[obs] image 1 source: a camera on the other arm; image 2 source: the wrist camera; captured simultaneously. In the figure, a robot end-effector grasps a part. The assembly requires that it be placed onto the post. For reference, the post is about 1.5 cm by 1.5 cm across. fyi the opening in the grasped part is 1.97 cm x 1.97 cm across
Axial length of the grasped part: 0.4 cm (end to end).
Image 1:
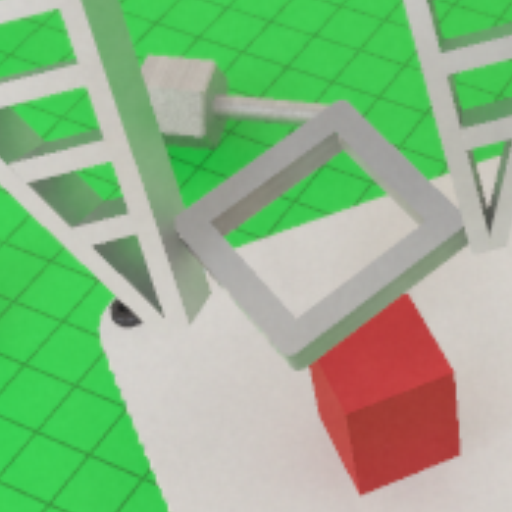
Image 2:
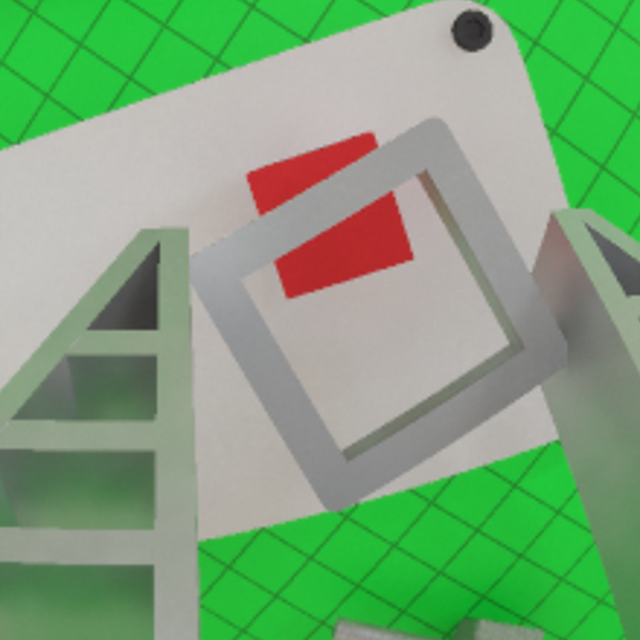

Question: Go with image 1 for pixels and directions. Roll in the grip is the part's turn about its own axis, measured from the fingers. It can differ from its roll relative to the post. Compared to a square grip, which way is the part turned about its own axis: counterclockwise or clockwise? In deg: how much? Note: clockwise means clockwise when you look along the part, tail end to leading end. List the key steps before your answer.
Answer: Across its leading end, its midline runs from (236, 305) to (411, 175)
Square in the fingers, that would run from (219, 266) to (431, 212)
So it's rolled about 28° counterclockwise
Answer: Counterclockwise, 28°

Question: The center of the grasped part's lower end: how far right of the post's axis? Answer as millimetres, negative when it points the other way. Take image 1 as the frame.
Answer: -4.4

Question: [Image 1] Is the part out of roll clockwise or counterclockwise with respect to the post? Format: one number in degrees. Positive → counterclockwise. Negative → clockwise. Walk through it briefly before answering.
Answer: Across its leading end, its midline runs from (236, 305) to (411, 175)
Matched to the post, that would run from (226, 290) to (422, 190)
So it's rolled about 12° counterclockwise
Answer: +12

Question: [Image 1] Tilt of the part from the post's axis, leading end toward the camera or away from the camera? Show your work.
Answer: If it were straight, the part would be seen about 44° from end-on
It's seen about 38° from end-on
Its tail end leans 44 - 38 = 6° toward the camera, so its leading end points away from the camera
Answer: Away

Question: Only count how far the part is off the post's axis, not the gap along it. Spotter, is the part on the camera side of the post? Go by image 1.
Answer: No

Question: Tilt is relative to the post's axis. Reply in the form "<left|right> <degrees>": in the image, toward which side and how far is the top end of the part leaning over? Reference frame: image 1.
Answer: left 10

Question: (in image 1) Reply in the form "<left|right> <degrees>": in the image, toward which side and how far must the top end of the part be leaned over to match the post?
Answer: right 10
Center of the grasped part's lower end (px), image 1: (325, 239)
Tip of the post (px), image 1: (377, 351)
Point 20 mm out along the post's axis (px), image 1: (363, 246)
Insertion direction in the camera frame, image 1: [0.01, 0.63, 0.78]
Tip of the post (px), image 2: (330, 216)
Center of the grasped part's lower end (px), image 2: (379, 313)
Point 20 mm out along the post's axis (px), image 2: (330, 240)
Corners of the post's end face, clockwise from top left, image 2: (245, 173), (373, 131), (414, 259), (286, 299)
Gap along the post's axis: 13.5 mm
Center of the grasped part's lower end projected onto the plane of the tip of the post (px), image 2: (372, 287)
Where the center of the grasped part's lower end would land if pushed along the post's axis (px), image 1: (336, 309)

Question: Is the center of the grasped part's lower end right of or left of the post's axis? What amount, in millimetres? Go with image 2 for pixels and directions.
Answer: Right, 4.8 mm

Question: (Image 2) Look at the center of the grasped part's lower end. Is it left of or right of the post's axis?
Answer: Right
